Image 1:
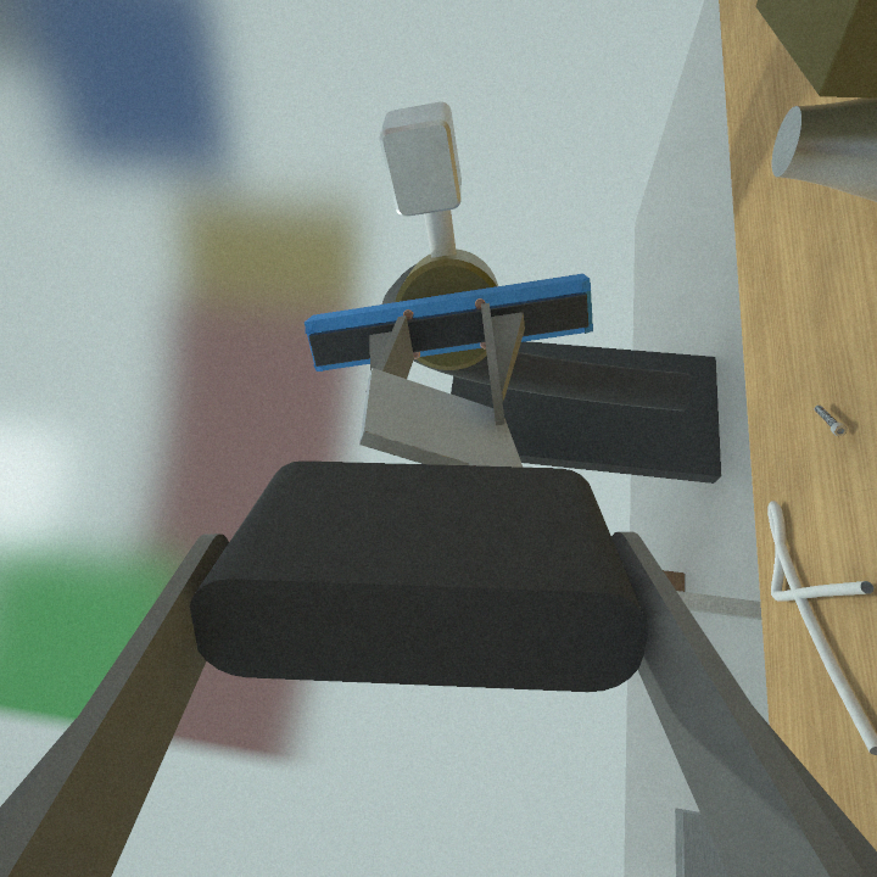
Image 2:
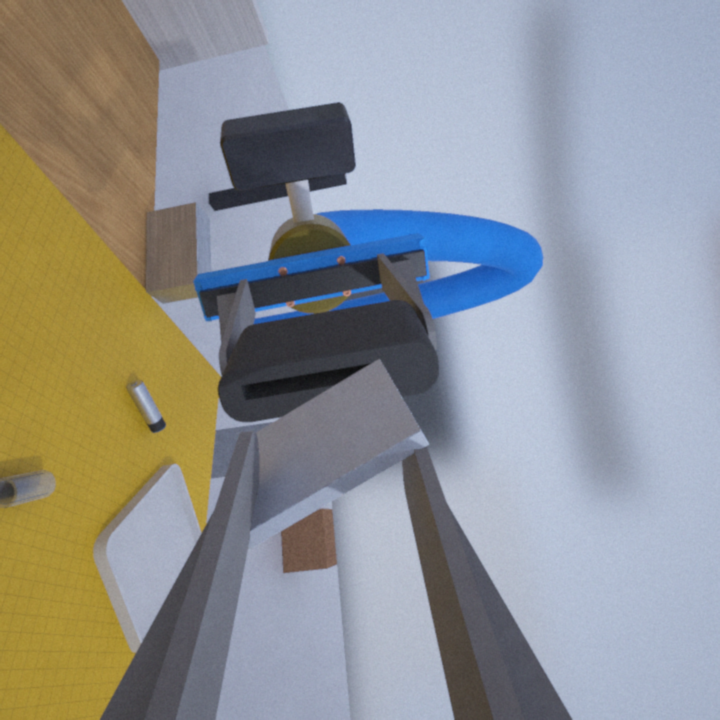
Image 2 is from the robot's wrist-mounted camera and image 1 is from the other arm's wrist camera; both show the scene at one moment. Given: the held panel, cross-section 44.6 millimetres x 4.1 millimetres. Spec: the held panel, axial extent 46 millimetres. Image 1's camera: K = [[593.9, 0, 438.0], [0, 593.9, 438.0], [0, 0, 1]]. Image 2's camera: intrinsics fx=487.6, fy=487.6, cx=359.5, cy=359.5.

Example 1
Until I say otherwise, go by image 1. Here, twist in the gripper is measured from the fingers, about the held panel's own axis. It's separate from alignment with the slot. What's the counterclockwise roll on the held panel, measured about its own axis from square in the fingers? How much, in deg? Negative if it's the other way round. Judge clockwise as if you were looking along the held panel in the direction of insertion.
30
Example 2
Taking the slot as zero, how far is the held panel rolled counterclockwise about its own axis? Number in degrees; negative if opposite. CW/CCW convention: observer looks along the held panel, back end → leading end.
20
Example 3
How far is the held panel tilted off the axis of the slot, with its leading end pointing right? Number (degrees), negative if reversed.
6
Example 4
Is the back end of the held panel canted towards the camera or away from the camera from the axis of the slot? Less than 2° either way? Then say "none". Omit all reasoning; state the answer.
towards
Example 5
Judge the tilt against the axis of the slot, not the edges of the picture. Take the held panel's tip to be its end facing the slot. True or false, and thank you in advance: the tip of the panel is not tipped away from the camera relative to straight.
False
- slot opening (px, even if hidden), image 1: (453, 497)
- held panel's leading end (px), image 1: (446, 464)
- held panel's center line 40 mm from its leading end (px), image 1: (437, 402)
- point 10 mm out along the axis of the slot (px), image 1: (454, 477)
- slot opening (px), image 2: (312, 381)
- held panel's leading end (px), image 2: (318, 402)
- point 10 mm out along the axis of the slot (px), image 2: (311, 395)
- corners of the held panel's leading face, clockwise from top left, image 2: (250, 435), (379, 358), (385, 369), (258, 445)
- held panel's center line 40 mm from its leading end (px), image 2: (331, 476)
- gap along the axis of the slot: 16.2 mm
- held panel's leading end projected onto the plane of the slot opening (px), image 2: (318, 378)
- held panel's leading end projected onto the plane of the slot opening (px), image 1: (443, 494)
